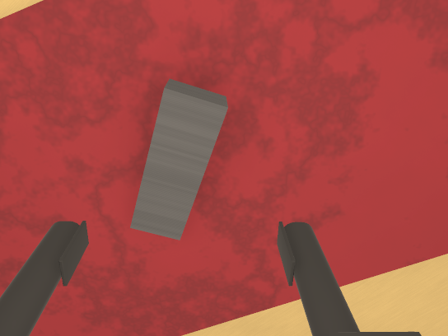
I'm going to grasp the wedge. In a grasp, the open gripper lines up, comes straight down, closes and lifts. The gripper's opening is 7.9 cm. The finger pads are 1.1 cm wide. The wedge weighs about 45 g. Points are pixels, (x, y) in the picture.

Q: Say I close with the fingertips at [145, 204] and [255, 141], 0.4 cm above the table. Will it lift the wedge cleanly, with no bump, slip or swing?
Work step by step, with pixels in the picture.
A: Way in: a finger hits the wedge at [138, 202].
Answer: No
